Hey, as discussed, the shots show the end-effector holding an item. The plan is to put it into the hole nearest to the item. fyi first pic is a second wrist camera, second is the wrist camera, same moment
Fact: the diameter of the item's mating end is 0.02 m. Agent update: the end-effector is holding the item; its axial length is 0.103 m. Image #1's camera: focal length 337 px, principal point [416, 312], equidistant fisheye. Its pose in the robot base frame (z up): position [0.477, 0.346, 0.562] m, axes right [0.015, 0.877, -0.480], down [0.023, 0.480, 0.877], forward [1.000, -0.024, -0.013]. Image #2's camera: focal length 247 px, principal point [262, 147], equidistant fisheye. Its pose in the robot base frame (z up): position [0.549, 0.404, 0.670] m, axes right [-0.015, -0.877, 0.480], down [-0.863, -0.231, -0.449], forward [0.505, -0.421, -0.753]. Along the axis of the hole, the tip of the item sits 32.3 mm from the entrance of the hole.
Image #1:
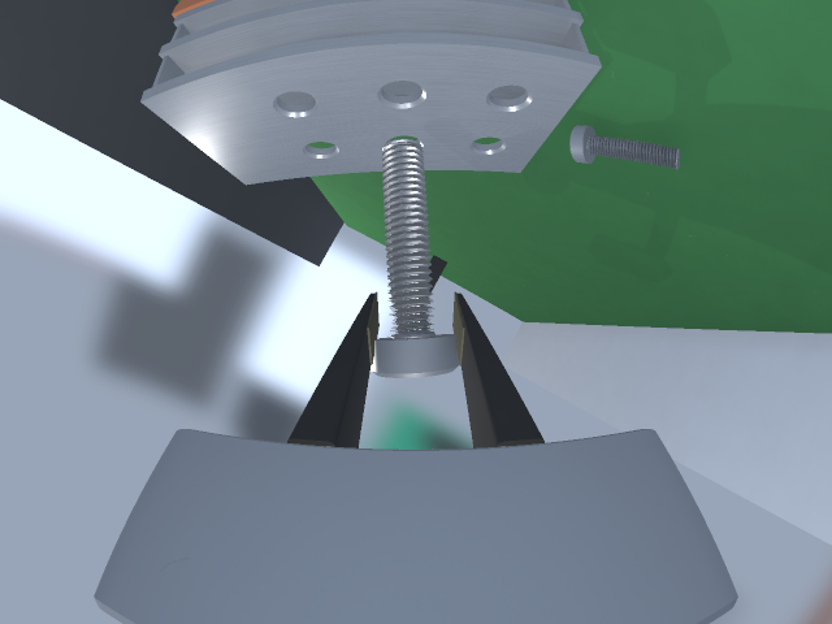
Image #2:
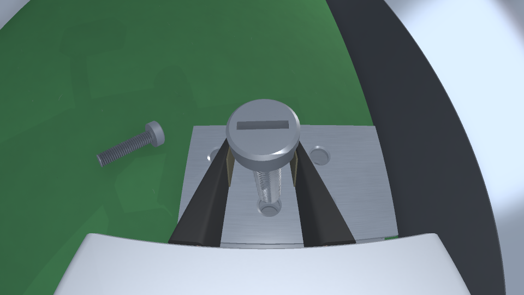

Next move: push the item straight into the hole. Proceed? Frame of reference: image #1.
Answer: Yes. It's lined up and straight, so push it straight in.
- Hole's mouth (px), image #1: [402, 95]
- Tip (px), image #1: [402, 148]
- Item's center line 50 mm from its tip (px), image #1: [407, 248]
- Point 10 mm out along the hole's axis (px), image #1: [402, 110]
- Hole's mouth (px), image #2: [269, 204]
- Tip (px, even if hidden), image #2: [269, 193]
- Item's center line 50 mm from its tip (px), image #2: [267, 169]
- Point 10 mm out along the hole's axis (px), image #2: [269, 201]
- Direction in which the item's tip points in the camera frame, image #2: [0.06, 0.49, 0.87]
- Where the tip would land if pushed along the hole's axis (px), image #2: [269, 204]
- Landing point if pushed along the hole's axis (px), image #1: [401, 95]
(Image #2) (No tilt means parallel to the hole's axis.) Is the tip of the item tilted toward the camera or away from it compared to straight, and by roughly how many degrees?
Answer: Away from the camera, 1.6°
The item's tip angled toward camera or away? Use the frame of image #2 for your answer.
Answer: away
